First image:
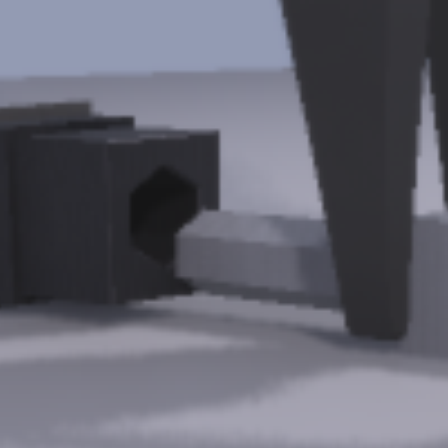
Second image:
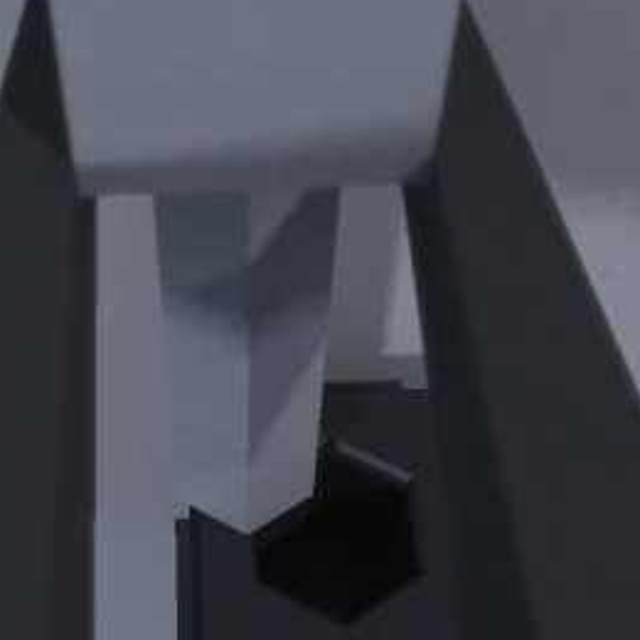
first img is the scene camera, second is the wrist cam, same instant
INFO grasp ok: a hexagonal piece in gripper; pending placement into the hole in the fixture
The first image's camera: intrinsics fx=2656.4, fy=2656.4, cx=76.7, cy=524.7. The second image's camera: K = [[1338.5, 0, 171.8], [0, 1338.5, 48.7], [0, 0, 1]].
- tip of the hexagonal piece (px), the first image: (204, 251)
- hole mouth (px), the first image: (166, 217)
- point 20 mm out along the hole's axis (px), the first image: (235, 222)
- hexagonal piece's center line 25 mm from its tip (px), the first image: (291, 261)
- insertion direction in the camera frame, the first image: [-0.62, -0.14, 0.77]
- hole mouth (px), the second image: (334, 526)
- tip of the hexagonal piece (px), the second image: (243, 460)
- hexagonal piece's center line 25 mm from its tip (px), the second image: (243, 345)
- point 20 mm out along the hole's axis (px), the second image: (342, 442)
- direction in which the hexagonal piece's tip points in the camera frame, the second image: [0.04, 0.67, 0.74]
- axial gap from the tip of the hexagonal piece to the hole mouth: 0.3 mm
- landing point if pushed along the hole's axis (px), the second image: (243, 462)
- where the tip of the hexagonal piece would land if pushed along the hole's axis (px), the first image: (203, 251)
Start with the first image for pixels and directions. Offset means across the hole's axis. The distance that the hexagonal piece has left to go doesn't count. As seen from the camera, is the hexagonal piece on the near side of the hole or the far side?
far
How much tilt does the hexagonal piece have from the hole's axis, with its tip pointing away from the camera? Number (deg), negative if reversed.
+1
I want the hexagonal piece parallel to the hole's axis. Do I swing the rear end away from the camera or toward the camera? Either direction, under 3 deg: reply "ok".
ok
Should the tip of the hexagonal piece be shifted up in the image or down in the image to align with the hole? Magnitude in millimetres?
6.0 mm up
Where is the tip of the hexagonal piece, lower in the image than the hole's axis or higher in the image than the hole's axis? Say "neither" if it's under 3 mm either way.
lower
